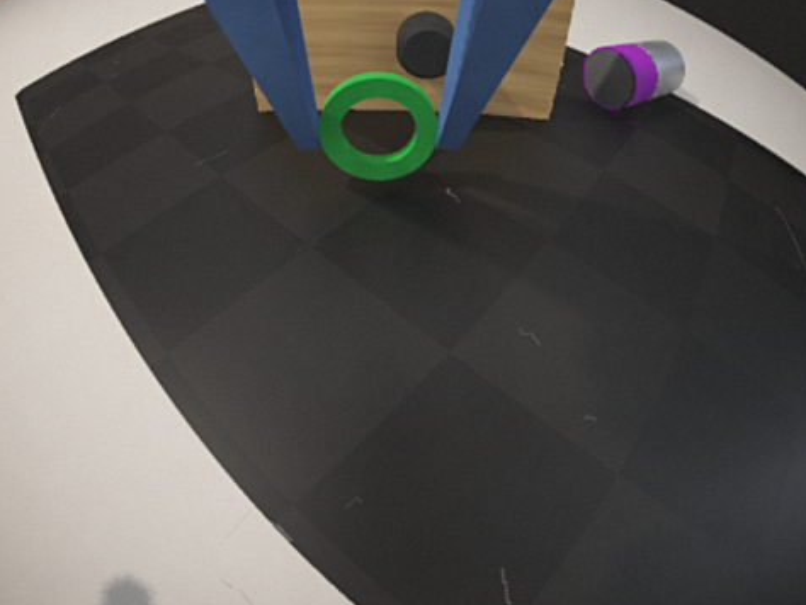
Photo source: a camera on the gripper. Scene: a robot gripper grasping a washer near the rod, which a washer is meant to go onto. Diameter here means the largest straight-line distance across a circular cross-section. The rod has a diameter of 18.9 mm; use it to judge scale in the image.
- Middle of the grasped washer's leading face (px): (378, 124)
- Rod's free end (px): (428, 53)
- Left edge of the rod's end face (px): (402, 53)
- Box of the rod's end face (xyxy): [402, 30, 454, 76]
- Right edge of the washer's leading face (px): (436, 123)
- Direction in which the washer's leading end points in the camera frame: [0.01, -0.73, 0.68]
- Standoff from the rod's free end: 24 mm
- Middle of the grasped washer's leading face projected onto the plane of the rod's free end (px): (382, 83)
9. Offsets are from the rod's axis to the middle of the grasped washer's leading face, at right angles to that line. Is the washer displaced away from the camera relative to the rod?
Yes
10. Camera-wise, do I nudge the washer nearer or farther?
nearer
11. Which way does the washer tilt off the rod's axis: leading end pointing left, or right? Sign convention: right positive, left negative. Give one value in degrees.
-2
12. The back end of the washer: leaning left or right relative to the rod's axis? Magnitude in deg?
Right, 2 degrees
